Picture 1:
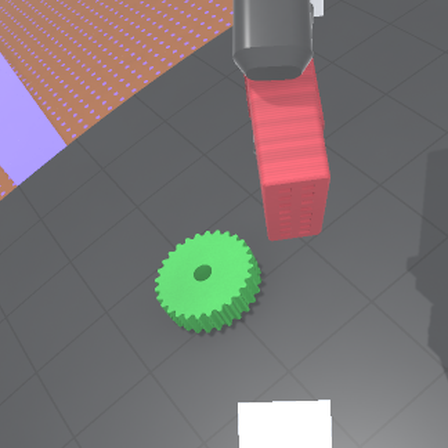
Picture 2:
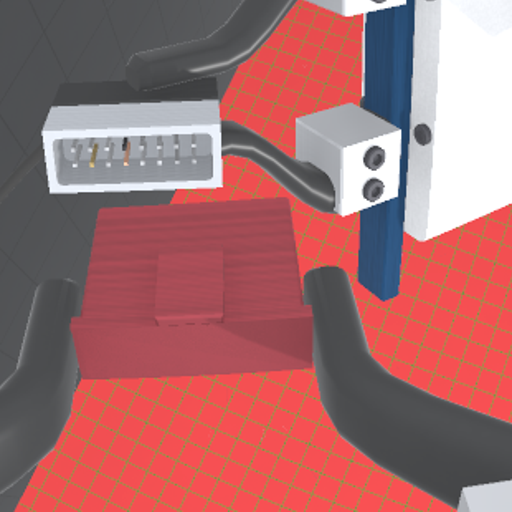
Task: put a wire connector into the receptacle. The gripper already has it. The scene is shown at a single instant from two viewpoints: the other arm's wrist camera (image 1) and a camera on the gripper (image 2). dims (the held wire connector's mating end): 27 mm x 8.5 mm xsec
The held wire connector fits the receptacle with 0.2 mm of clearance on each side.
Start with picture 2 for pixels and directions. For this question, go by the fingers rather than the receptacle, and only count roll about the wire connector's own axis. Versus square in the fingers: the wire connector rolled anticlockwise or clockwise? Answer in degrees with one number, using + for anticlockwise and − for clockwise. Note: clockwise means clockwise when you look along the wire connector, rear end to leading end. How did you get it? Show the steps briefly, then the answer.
Across its leading end, its midline runs from (102, 230) to (290, 219)
Square in the fingers, that would run from (101, 228) to (290, 222)
So it's rolled about 2° anticlockwise
Final answer: +2
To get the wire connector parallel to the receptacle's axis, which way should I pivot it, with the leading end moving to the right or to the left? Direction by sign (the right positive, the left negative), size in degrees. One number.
-1
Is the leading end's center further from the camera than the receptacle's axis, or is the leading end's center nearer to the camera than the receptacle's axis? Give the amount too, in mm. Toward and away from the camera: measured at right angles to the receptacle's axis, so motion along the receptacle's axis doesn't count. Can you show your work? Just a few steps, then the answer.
Picture 2: leading end at (195, 225), receptacle at (133, 159)
Picture 1: leading end at (295, 213), receptacle at (288, 401)
Let g be the gap along the axis, d the offset away from picture 2's camera, and s the offset to the right in picture 2
s ≈ 10.3 mm
In picture 2 it looks 8.1 mm out along the axis: 0.45 g + 0.89 d - 0.07 s = 8.1
In picture 1 it looks 26.4 mm out along the axis: 1.0 g = 26.4
Solving: g = 26.4 mm, d = -3.4 mm
Final answer: nearer, 3.4 mm
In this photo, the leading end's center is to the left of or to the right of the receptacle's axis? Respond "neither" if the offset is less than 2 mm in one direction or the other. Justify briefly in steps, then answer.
Leading end at (195, 225), receptacle at (133, 159)
Gap along the axis ≈ 26.4 mm
Pushed straight in, it lands at (194, 146)
Its miss has a component of 60.2 px to the right
Scale that way ≈ 5.83 px/mm
Offset = 60.2 / 5.83 = 10.3 mm
Final answer: right
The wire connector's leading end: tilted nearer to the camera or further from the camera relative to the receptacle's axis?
nearer
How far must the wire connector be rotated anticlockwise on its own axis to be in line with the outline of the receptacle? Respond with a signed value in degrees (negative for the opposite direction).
-2
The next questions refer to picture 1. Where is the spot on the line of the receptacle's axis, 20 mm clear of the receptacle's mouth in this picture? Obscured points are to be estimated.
(284, 271)
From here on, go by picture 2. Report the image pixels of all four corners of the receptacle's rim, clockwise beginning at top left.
(51, 139), (211, 133), (213, 179), (57, 185)
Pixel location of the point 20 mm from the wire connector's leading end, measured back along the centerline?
(193, 324)
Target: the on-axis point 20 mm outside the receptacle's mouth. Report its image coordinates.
(125, 218)
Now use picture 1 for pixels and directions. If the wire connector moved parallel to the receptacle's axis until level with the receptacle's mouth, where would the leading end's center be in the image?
(301, 401)
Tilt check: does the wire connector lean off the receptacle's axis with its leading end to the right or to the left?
right
